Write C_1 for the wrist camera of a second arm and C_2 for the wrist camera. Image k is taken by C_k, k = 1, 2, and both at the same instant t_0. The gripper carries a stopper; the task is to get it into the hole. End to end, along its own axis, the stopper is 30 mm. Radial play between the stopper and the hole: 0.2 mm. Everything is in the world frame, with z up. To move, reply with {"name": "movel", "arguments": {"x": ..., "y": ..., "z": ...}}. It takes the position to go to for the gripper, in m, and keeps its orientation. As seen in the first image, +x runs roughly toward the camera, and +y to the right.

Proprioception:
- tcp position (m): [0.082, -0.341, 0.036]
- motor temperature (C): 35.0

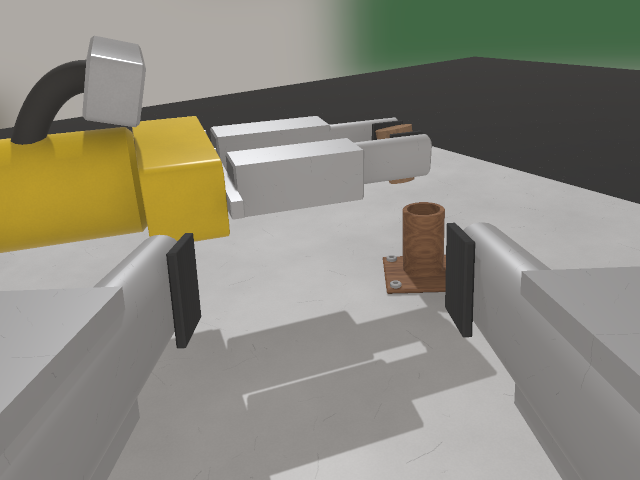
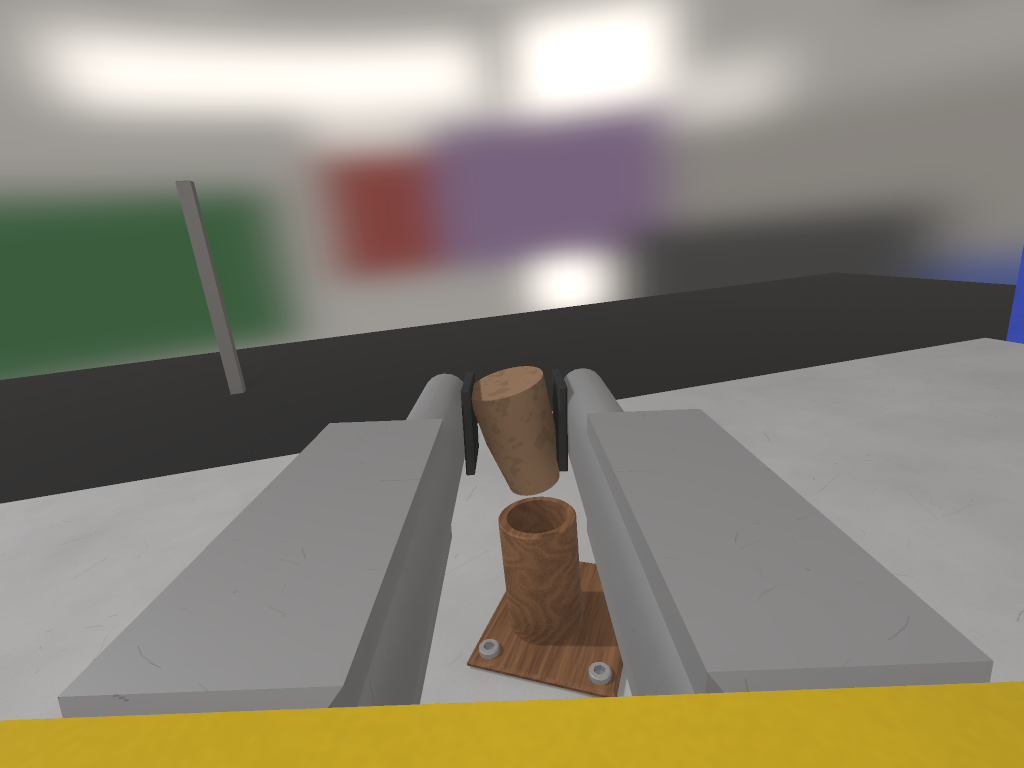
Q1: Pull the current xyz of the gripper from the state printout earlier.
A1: [0.082, -0.341, 0.036]
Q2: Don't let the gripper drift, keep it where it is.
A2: {"name": "movel", "arguments": {"x": 0.082, "y": -0.341, "z": 0.036}}
